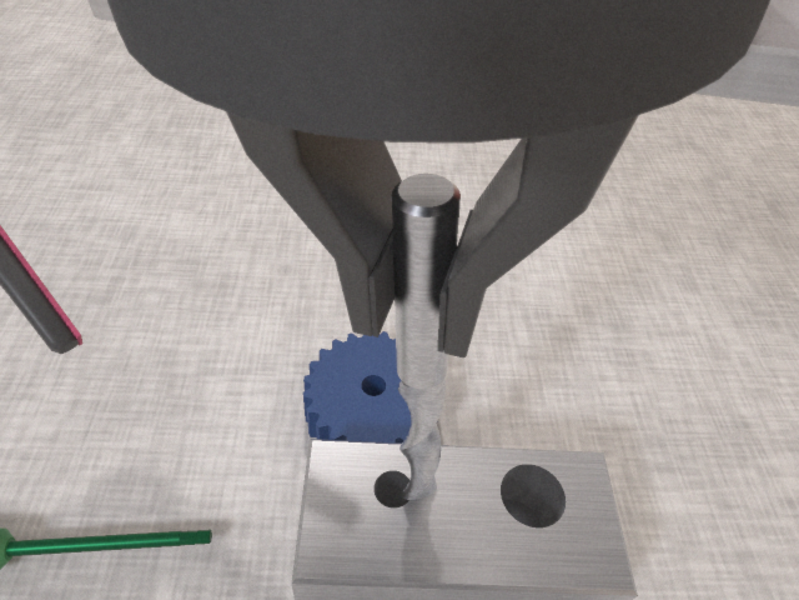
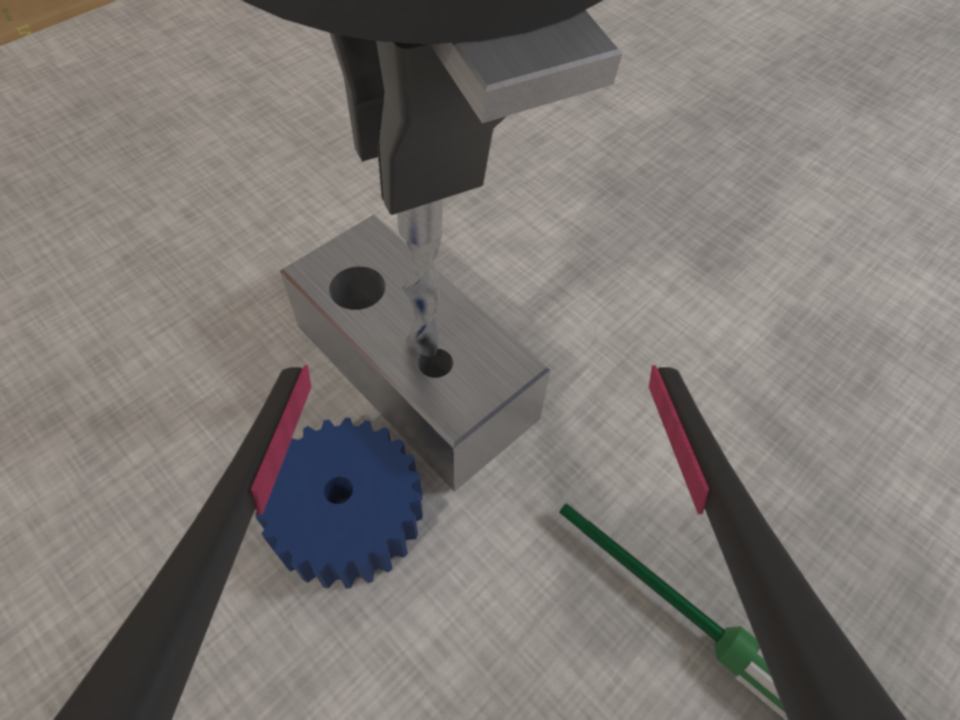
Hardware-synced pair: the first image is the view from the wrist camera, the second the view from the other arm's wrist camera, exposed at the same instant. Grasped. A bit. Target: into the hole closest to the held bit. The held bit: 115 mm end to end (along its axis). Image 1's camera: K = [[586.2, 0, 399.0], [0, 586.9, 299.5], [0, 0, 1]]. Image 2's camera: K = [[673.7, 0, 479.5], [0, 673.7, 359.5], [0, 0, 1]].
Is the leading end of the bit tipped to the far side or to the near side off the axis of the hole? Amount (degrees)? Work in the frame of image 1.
0°
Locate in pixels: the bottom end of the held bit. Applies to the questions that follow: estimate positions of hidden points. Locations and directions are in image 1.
(419, 490)
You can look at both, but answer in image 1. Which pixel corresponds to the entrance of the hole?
(393, 488)
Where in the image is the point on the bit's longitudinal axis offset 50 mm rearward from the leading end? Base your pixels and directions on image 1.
(421, 402)
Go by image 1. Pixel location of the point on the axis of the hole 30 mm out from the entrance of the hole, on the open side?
(400, 443)
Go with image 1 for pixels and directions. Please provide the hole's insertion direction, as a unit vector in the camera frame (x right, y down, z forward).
[-0.07, 0.66, 0.75]
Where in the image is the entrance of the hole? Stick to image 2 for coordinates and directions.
(435, 362)
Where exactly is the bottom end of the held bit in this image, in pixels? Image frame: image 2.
(421, 346)
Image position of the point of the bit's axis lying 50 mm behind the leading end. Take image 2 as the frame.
(420, 260)
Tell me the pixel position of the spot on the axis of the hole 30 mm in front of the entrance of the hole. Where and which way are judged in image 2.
(432, 310)
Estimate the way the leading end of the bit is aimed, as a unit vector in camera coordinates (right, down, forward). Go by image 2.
[-0.07, 0.47, 0.88]
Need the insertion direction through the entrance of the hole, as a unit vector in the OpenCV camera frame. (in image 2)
[-0.03, 0.54, 0.84]
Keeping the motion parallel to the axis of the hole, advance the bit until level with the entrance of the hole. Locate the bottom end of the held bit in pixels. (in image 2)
(421, 347)
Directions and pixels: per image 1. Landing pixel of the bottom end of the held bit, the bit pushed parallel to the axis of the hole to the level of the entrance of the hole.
(418, 491)
